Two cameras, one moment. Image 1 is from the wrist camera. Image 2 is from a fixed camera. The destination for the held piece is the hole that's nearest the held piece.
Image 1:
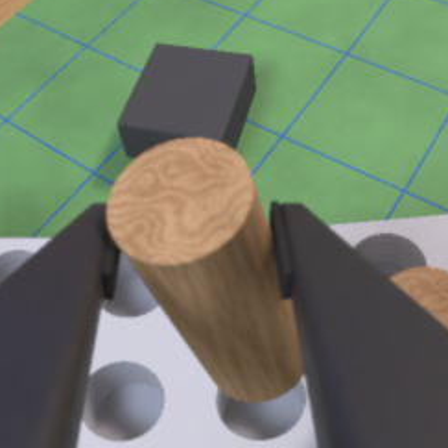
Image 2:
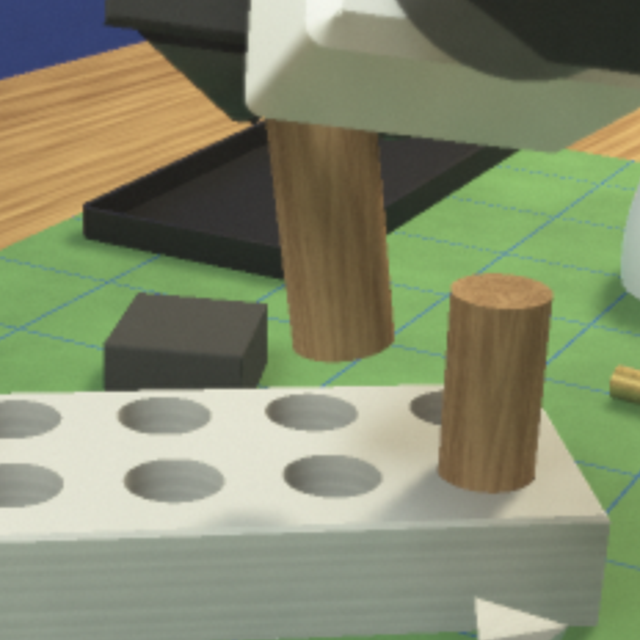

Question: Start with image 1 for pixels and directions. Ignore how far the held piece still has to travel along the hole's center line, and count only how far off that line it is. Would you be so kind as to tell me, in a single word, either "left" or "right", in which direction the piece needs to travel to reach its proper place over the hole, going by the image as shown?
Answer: left

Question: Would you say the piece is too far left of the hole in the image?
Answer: No

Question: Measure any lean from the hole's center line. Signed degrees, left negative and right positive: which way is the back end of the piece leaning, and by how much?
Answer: -7.8°

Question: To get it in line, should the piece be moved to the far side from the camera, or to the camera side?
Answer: To the far side from the camera, 1.6 mm.
